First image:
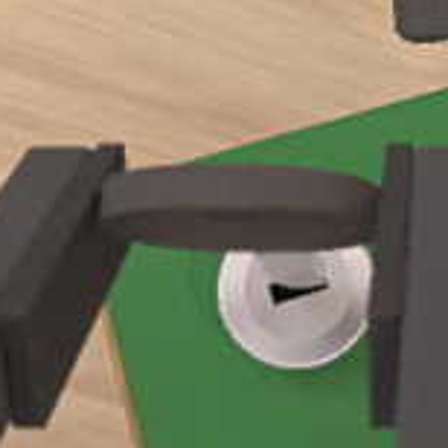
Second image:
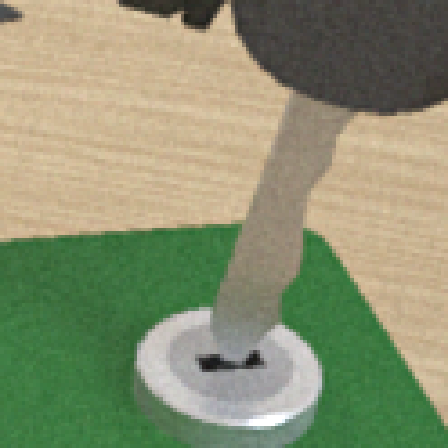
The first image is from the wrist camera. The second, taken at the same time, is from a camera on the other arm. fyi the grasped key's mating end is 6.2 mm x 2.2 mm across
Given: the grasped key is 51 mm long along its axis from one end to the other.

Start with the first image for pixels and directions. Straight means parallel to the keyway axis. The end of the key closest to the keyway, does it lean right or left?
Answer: It leans right.
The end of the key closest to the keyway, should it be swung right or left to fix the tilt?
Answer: It should be swung left.
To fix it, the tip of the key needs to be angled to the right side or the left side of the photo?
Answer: It needs to be angled to the left side.
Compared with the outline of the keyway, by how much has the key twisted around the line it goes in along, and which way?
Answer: Clockwise, 19°.
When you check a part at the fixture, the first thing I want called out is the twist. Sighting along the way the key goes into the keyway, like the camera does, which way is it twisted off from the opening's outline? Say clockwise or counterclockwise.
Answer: clockwise
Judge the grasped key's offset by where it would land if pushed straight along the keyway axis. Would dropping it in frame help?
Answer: Yes
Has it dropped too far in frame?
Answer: No
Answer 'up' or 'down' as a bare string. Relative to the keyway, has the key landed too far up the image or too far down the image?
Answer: up
